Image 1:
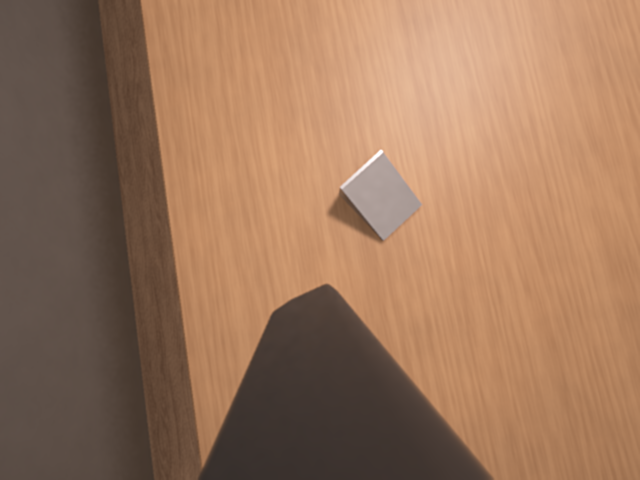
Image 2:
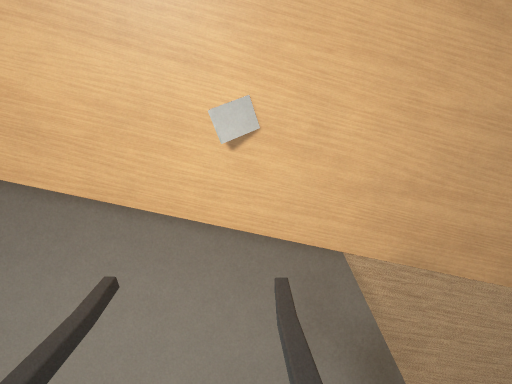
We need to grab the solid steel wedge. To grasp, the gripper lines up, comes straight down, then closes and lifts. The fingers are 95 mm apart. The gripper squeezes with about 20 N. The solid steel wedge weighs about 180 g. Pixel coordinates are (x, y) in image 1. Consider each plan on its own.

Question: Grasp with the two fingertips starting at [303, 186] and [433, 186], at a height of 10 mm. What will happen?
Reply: It slips out of the fingers as they lift.

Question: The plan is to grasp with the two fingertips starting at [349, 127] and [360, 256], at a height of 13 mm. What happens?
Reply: It slips out of the fingers as they lift.
